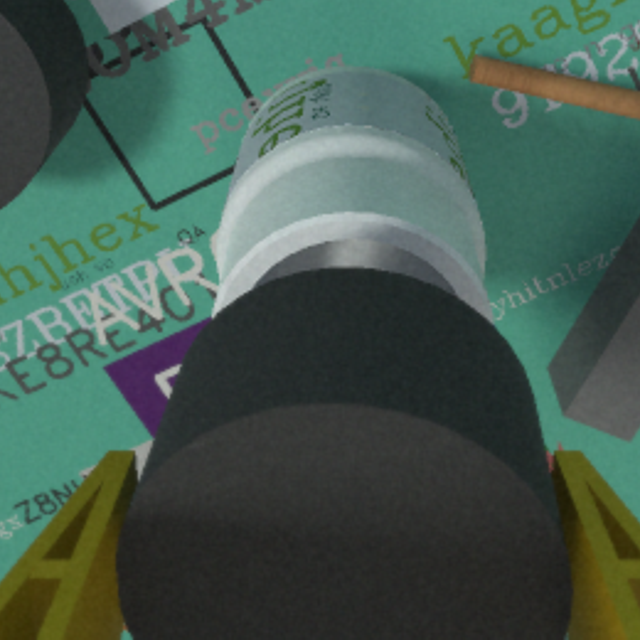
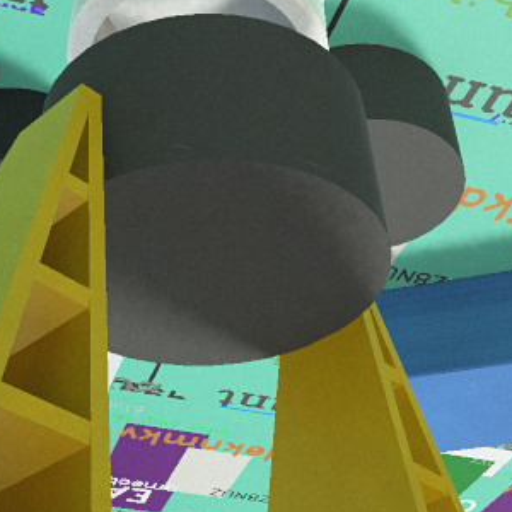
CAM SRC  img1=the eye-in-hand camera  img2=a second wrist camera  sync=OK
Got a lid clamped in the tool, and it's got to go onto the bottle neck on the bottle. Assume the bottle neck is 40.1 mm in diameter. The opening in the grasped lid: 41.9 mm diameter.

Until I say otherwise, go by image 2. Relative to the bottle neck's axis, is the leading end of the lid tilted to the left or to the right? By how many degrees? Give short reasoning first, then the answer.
Leading end at (203, 132)
20 mm back along its center line: (208, 249)
If it were straight, that would be at (201, 245)
The difference has a component of 7.0 px to the right
At about 7.82 px/mm, that's 7.0 / 7.82 = 0.9 mm
Its back end leans asin(0.9 / 20) = 3° that way, so its leading end points to the left
So: 3° left

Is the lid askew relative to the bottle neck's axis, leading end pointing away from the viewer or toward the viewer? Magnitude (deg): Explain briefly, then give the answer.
If it were straight, the lid would be seen about 46° from end-on
It's seen about 49° from end-on
Its back end leans 49 - 46 = 3° away from the viewer, so its leading end points toward the viewer
So: 3° toward
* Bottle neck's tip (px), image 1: (352, 343)
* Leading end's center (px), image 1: (352, 426)
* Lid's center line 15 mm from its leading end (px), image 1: (345, 522)
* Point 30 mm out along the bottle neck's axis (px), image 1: (354, 511)
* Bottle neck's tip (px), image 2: (197, 66)
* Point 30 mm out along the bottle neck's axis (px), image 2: (193, 220)
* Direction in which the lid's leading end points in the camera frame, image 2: [-0.04, -0.73, 0.68]
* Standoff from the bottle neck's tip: 14.9 mm
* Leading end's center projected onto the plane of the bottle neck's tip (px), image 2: (205, 61)
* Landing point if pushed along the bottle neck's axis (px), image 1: (351, 352)
